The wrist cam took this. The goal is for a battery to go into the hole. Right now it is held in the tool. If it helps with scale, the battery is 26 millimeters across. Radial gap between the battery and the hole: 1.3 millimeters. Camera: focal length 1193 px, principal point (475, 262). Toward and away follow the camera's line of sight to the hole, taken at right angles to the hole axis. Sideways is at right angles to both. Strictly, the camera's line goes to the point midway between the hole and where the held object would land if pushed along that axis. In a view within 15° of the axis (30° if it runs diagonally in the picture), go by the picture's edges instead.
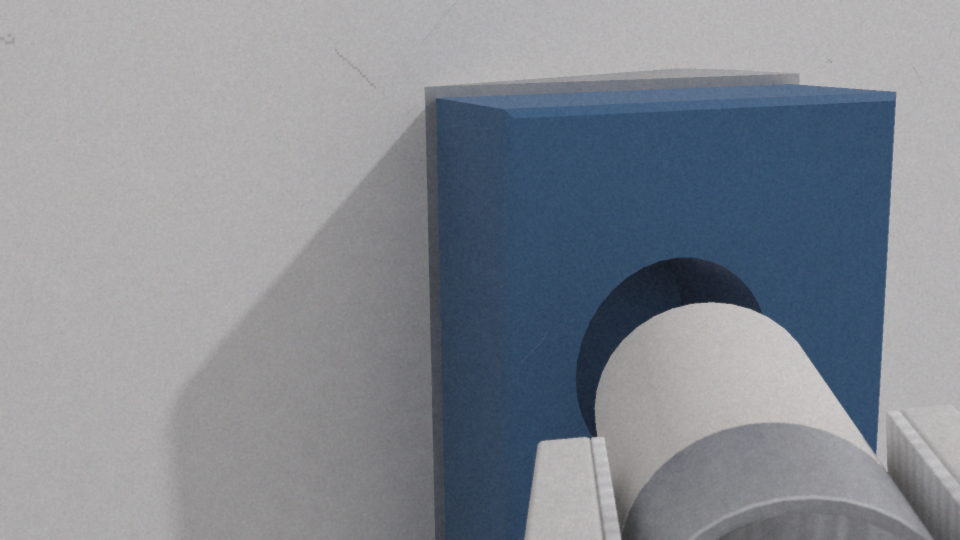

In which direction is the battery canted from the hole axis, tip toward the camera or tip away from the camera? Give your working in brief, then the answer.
Tip at (705, 407)
20 mm back along its center line: (735, 482)
If it were straight, that would be at (812, 465)
The difference has a component of 48.8 px toward the camera
At about 7.81 px/mm, that's 48.8 / 7.81 = 6.2 mm
Its tail end leans asin(6.2 / 20) = 18° that way, so its tip points away from the camera
So: Away
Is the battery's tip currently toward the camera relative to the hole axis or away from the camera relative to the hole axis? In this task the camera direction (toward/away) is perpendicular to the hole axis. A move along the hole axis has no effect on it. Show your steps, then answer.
Tip at (705, 407), hole at (675, 365)
Gap along the axis ≈ 14.6 mm
Pushed straight in, it lands at (644, 374)
Its miss has a component of 23.3 px toward the camera
Scale that way ≈ 6.53 px/mm
Offset = 23.3 / 6.53 = 3.6 mm
So: Toward
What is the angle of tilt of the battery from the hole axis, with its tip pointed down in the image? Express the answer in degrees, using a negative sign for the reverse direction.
-15
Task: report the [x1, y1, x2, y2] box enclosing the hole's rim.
[576, 257, 767, 471]
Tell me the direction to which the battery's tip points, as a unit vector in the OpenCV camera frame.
[0.04, -0.26, 0.97]
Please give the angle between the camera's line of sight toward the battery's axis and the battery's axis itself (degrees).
23
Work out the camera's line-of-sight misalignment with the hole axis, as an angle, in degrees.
35
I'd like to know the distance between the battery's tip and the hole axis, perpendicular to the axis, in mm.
4.6
